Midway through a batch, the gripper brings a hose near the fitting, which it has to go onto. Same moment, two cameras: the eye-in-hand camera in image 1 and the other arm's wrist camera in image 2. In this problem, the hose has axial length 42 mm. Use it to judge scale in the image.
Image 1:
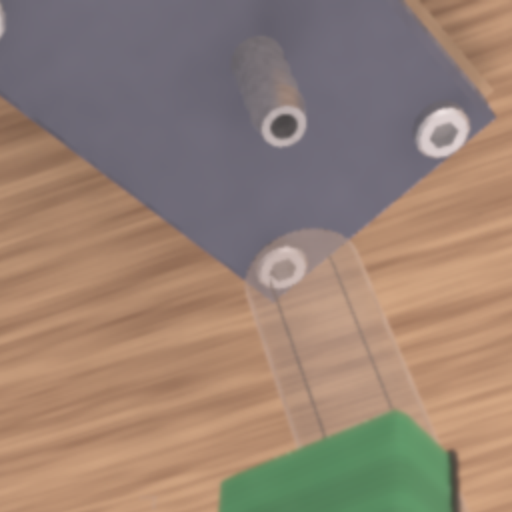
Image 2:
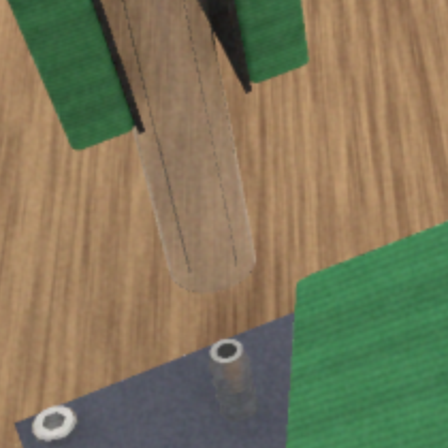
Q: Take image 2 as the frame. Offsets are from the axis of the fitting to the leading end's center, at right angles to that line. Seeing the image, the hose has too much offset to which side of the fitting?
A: The right
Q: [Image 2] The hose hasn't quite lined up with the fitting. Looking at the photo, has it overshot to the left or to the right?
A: It has overshot to the right.
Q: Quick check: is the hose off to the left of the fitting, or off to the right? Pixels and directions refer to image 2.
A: It's off to the right.
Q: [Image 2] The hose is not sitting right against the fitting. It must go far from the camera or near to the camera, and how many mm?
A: Far from the camera, by 4 mm.
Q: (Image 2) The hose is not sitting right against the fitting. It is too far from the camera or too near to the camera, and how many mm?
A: Too near to the camera, by 4 mm.
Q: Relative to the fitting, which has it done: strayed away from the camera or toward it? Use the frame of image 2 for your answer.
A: toward
